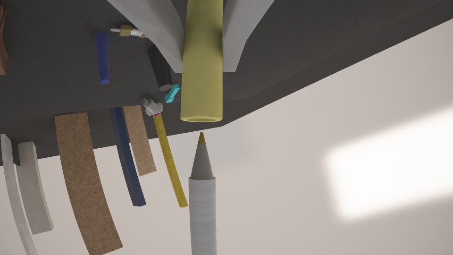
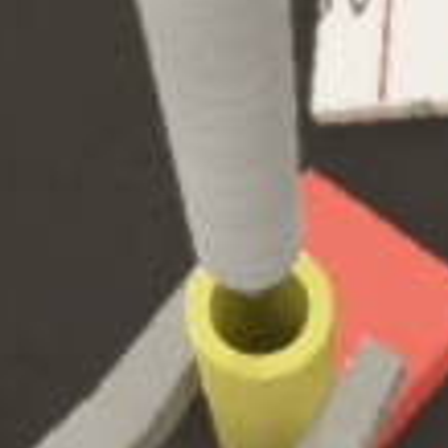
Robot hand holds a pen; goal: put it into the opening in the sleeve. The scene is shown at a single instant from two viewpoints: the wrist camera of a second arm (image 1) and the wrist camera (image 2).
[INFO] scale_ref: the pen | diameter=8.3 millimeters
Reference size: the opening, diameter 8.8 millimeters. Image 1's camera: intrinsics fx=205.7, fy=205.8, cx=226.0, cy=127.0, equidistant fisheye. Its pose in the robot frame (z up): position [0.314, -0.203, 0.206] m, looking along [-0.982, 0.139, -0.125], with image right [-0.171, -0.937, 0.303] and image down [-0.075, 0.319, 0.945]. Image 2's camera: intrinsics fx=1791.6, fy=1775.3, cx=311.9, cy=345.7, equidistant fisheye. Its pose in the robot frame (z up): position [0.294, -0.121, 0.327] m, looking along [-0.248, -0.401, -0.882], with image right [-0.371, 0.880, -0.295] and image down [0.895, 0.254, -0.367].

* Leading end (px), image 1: (201, 132)
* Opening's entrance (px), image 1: (201, 120)
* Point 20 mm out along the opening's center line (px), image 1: (201, 185)
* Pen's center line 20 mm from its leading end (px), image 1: (202, 197)
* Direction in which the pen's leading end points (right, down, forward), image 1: [0.00, -1.00, 0.08]
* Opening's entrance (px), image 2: (259, 307)
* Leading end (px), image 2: (256, 293)
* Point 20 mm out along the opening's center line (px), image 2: (248, 230)
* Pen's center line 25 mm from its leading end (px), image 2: (241, 188)
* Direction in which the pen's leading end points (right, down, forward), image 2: [0.01, 0.27, 0.96]
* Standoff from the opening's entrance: 3.6 mm
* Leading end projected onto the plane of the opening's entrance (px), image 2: (258, 306)
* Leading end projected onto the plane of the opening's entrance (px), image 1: (201, 120)
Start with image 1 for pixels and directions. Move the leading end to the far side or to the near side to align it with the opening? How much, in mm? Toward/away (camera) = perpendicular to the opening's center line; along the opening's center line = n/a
0.0 mm
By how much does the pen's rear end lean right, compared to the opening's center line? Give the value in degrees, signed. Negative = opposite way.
0
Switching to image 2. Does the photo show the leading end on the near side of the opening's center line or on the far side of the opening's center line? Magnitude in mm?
Far side, 0.1 mm
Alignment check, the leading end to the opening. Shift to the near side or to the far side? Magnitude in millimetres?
Near side, 0.1 mm
